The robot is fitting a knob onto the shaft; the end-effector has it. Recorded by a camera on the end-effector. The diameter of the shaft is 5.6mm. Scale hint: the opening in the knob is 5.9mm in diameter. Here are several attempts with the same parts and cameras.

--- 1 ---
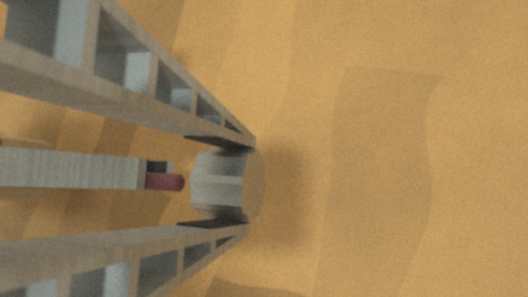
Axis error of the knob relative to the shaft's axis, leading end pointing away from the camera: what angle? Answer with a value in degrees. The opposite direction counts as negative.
-3

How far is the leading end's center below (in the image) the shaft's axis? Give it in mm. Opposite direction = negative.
-0.8
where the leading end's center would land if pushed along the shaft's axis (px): (184, 180)
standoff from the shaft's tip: 7.4 mm

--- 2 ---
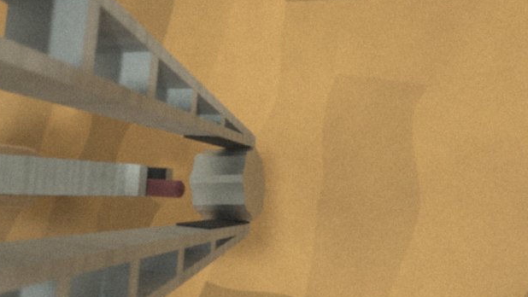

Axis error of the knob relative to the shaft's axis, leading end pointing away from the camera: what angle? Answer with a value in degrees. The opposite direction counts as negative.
-1

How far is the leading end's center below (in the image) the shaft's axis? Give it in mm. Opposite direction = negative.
-1.9
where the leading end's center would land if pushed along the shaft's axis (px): (180, 183)
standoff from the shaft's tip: 8.4 mm

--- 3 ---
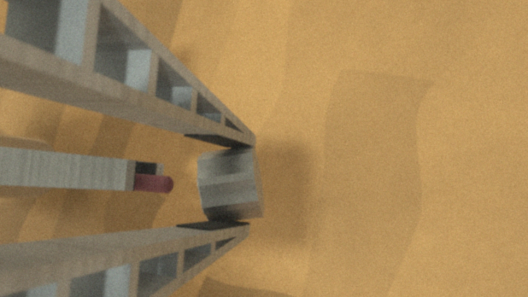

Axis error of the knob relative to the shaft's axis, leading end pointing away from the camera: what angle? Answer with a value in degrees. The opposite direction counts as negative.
-16

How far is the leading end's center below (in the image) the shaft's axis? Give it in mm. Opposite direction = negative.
0.0
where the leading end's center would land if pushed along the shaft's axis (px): (170, 185)
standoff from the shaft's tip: 12.9 mm

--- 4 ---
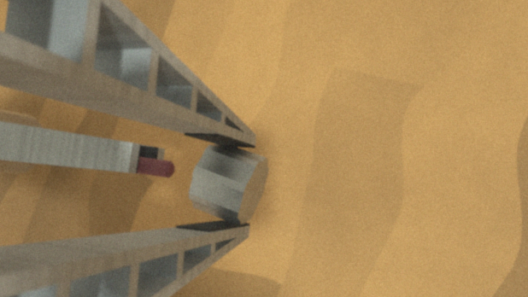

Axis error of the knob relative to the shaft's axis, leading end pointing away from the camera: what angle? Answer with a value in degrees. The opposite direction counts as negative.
-3

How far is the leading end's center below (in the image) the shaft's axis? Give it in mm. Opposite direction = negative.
-0.1
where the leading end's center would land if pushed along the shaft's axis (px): (165, 168)
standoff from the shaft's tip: 14.6 mm

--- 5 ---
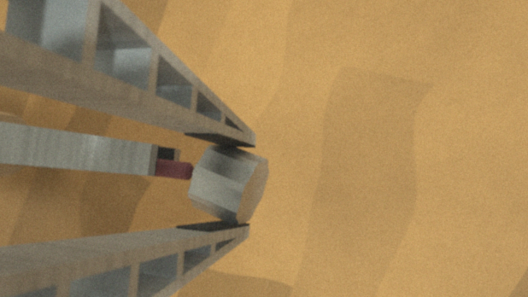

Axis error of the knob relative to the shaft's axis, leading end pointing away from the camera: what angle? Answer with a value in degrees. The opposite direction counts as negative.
3

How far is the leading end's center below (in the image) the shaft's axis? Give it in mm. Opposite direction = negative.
0.1
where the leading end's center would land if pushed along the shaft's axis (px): (191, 171)
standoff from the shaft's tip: 5.2 mm
